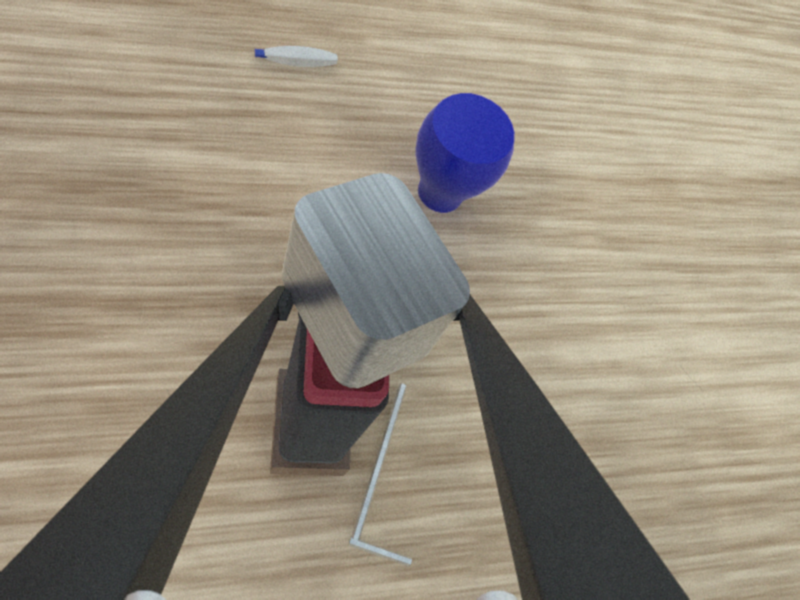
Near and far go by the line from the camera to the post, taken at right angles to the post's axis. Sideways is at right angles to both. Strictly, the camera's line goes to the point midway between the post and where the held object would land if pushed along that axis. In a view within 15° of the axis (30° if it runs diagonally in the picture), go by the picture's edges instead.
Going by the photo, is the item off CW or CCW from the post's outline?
It's off 29° CCW.
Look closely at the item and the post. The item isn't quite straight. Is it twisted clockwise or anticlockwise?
anticlockwise
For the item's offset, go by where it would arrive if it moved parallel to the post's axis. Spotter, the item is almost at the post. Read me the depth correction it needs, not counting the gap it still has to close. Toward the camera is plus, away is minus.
-1 mm
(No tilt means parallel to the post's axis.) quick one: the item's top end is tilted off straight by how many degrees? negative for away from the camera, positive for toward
-5°
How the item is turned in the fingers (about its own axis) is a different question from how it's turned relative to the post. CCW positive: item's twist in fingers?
+31°
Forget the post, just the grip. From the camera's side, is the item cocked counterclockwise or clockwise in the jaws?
counterclockwise
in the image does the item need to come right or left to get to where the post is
right
